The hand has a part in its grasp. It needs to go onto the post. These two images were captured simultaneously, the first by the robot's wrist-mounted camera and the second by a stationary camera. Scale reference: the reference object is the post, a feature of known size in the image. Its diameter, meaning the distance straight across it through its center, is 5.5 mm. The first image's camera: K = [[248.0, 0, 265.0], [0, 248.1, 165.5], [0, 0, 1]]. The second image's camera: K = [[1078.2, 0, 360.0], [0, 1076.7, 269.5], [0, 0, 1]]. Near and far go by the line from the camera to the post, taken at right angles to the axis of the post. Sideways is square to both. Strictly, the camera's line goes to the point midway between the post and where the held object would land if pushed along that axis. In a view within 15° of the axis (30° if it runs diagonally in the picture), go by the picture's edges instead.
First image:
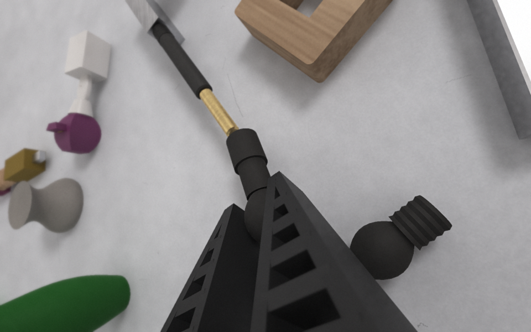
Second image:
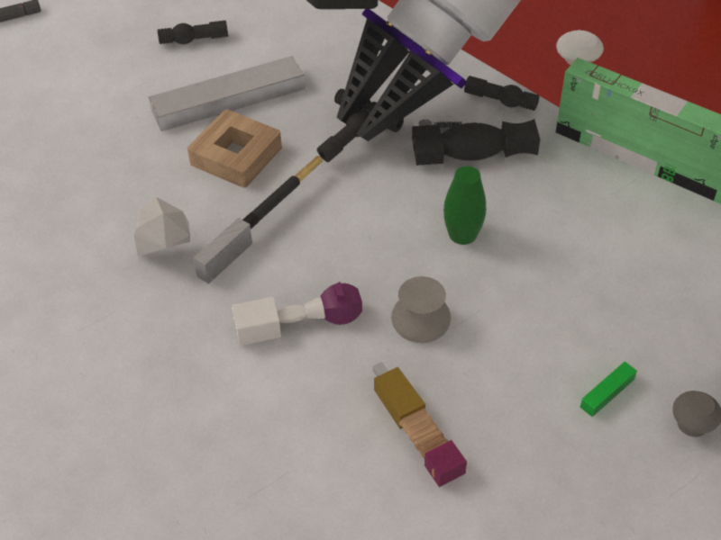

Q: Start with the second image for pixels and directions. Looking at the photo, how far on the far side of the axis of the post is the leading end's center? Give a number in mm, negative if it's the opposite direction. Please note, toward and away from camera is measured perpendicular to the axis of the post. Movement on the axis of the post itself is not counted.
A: 1
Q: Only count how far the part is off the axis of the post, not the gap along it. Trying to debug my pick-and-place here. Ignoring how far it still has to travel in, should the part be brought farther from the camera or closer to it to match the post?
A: Closer
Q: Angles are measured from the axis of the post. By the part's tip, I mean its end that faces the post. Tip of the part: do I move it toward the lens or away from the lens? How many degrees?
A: Toward the lens, 15°
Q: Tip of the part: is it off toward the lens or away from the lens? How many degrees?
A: Away from the lens, 15°
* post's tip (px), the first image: (233,133)
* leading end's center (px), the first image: (241,139)
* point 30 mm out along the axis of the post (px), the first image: (278,195)
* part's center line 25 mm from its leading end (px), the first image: (262,196)
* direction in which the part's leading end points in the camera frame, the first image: [-0.31, -0.80, 0.52]
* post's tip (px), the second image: (319,158)
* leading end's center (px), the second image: (322,155)
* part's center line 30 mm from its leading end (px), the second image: (356,126)
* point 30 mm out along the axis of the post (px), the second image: (348,132)
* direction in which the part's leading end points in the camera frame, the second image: [-0.72, 0.65, -0.26]
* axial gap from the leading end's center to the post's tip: 4 mm
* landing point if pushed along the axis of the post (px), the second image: (318,158)
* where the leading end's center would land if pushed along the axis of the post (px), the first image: (236,131)
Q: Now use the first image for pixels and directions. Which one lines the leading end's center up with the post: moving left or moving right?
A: left
